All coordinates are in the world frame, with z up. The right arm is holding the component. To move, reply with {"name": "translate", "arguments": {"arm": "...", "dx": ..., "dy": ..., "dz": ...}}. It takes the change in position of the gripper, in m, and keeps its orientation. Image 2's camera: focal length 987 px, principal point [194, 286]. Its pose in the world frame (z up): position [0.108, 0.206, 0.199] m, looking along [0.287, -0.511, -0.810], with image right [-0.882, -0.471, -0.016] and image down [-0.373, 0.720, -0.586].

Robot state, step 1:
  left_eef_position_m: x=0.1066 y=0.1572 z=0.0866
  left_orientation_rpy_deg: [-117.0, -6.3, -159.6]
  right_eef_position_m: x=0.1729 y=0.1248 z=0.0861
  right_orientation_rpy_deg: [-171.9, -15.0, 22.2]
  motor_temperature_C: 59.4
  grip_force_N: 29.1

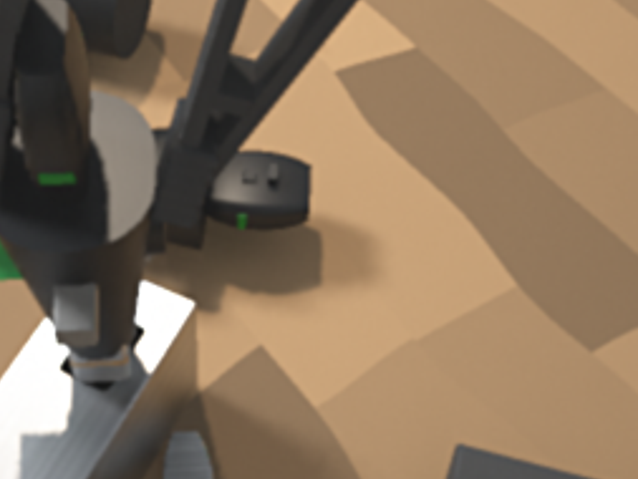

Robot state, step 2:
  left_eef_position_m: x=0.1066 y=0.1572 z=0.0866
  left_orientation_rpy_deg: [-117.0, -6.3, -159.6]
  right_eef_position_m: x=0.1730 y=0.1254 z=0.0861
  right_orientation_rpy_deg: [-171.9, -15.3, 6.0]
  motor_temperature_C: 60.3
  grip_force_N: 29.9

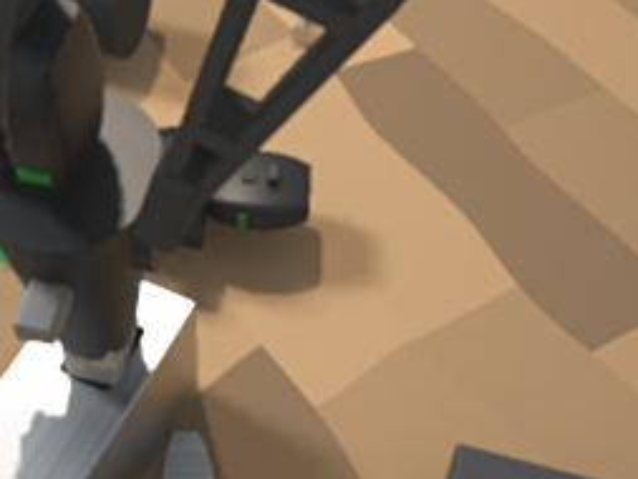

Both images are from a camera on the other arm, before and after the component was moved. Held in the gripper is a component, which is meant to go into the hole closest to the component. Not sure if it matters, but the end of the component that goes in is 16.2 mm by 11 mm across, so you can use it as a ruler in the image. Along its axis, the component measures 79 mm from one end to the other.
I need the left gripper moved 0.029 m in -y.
{"name": "translate", "arguments": {"arm": "left", "dx": 0.0000, "dy": -0.0290, "dz": 0.0000}}
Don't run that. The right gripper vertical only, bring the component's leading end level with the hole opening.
{"name": "translate", "arguments": {"arm": "right", "dx": 0.0000, "dy": 0.0000, "dz": -0.0003}}
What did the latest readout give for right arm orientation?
[-171.9, -15.3, 6.0]
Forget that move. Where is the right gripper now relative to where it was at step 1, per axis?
x=0.0001 y=0.0006 z=0.0000
